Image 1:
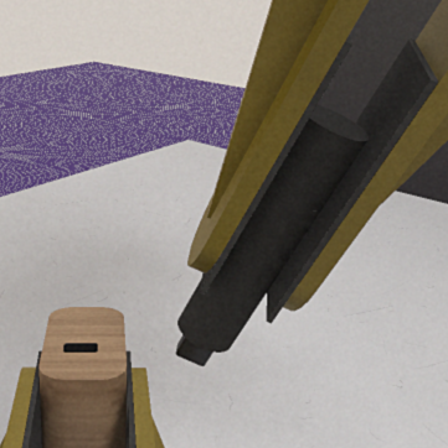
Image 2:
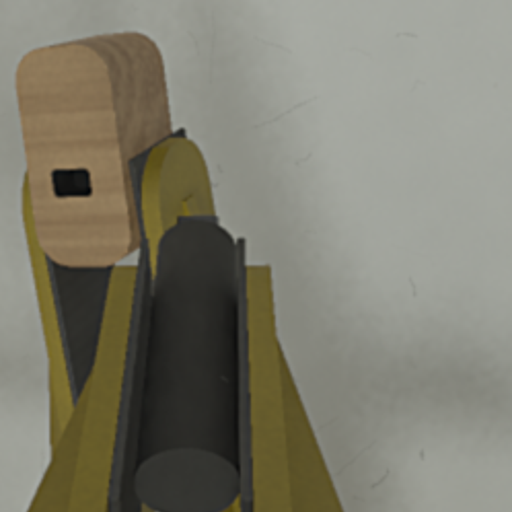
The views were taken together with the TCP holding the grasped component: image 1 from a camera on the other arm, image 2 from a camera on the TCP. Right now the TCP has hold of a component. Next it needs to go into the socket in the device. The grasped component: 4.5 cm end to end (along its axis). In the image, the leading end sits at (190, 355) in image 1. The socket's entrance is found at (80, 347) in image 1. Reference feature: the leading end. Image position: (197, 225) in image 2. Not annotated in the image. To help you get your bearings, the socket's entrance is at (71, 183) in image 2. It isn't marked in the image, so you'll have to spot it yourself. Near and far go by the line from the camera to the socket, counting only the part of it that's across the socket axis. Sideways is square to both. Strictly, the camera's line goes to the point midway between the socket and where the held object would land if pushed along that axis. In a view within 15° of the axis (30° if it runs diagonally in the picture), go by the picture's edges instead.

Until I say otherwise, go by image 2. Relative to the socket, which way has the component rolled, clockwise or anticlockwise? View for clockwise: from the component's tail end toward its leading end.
Clockwise

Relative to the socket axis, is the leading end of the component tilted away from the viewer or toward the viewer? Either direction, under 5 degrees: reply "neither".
Away

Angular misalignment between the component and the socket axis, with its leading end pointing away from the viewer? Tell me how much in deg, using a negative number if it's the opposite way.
+13

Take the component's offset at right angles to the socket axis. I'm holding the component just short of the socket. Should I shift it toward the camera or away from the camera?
I should shift it away from the camera.

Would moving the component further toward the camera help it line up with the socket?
No

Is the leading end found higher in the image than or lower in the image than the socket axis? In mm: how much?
Lower, 12 mm

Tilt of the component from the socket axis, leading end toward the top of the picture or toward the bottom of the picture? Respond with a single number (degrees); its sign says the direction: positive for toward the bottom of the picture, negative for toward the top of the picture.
-24

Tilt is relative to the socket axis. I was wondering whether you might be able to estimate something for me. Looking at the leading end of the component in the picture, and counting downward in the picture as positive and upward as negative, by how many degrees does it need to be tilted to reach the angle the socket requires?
+24°

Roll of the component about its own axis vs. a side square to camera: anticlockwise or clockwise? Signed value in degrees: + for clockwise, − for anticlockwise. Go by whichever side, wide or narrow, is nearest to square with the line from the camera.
-3

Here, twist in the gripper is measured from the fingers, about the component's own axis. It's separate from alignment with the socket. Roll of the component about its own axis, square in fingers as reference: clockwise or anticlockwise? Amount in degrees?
0 degrees
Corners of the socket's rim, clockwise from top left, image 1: (64, 342), (97, 342), (97, 352), (63, 352)
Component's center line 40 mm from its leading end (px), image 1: (313, 156)
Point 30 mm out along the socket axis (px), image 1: (78, 180)
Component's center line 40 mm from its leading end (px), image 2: (189, 443)
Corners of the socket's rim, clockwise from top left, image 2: (50, 170), (88, 168), (92, 196), (54, 197)
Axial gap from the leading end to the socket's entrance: 1 mm
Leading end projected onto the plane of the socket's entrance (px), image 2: (202, 222)
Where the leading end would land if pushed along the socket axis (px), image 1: (190, 363)
